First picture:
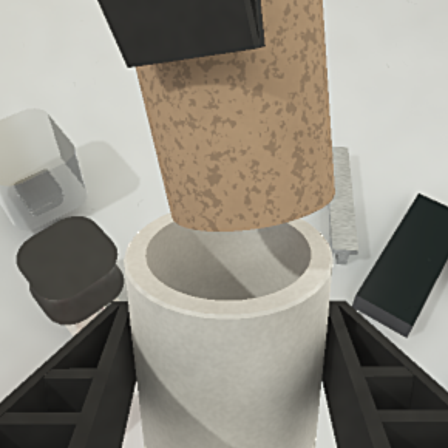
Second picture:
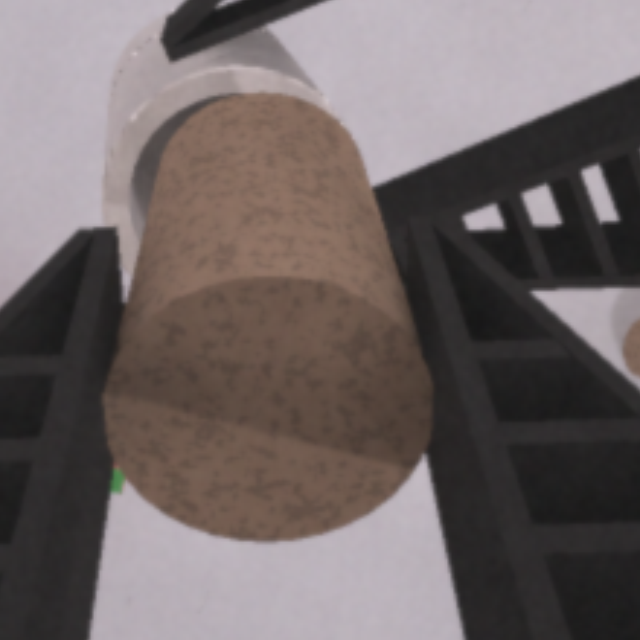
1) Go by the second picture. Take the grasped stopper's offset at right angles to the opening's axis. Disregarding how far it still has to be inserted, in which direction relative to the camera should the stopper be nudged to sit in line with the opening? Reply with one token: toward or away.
away

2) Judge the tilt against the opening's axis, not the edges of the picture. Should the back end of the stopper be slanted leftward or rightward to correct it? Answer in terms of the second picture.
It should be slanted rightward.

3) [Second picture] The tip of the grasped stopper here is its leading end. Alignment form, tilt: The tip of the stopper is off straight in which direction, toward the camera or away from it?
The tip is off straight by 9° toward the camera.

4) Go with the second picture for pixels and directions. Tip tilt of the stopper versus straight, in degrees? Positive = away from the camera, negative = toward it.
-9°

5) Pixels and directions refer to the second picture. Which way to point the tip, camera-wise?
Away from the camera.

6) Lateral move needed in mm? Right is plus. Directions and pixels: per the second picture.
-3.2 mm

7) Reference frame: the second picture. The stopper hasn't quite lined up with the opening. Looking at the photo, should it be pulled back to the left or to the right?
It should be pulled back to the left.
